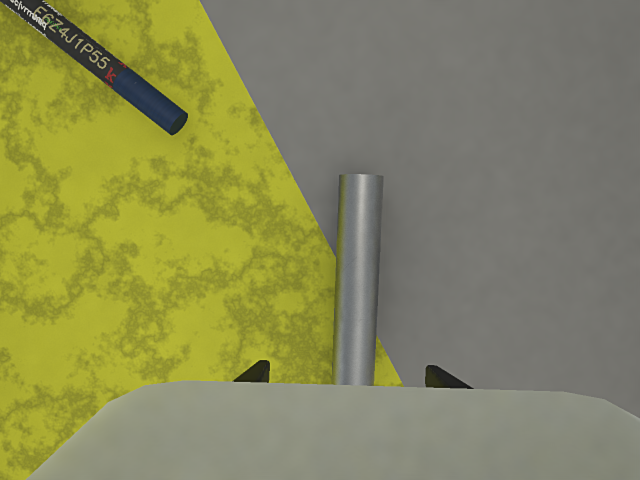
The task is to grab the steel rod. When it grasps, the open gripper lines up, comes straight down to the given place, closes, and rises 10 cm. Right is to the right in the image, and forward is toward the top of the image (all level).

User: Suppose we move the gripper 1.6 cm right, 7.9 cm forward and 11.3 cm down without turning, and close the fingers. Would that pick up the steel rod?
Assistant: No

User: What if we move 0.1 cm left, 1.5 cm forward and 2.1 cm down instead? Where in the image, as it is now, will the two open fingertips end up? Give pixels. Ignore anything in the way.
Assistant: [273, 311] and [410, 315]

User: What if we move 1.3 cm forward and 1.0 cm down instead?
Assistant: [272, 324] and [419, 328]
